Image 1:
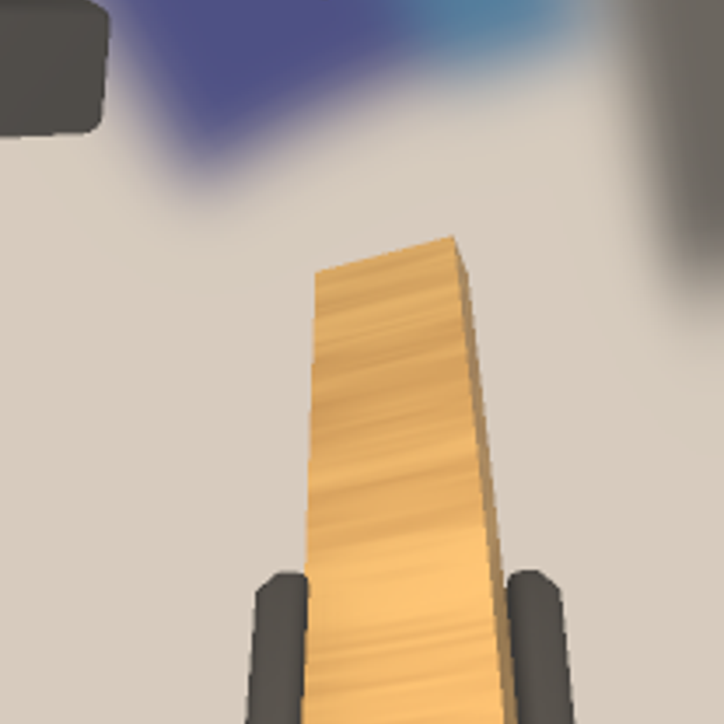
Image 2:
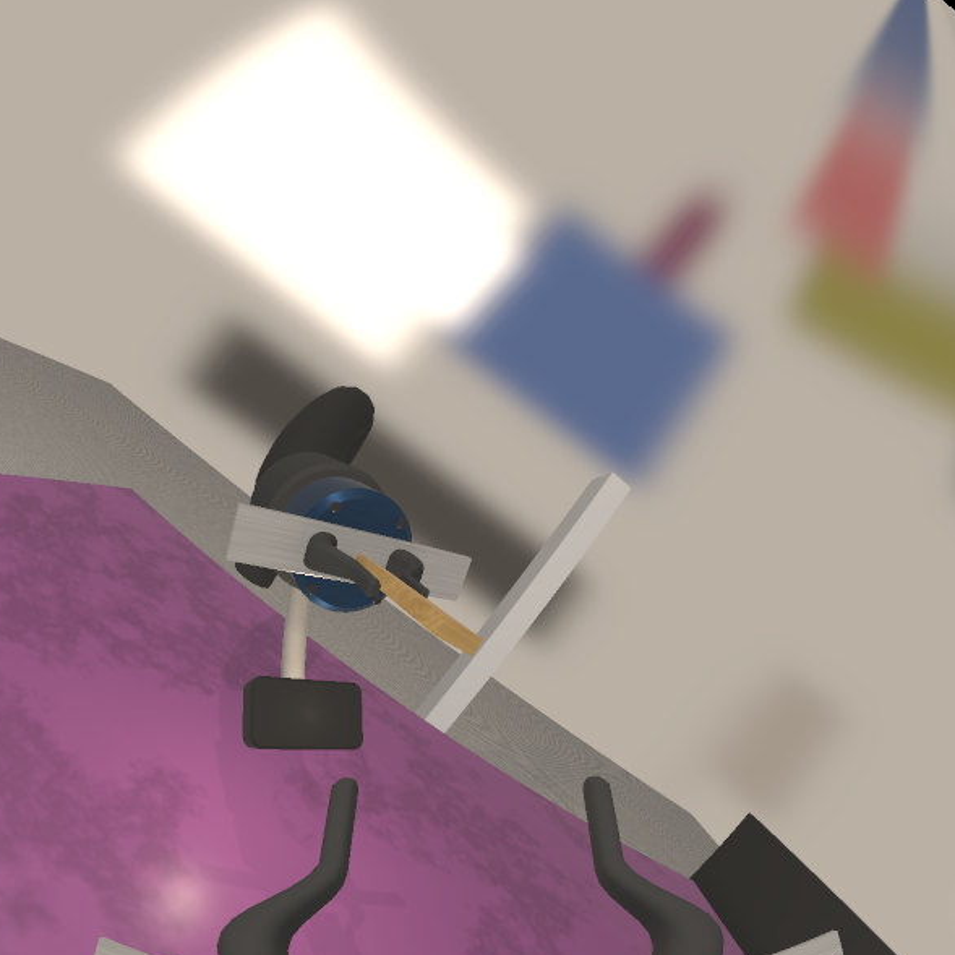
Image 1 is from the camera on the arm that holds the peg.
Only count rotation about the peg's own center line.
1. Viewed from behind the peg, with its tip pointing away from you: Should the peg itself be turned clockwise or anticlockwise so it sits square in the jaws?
clockwise
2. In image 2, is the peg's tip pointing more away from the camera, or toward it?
toward
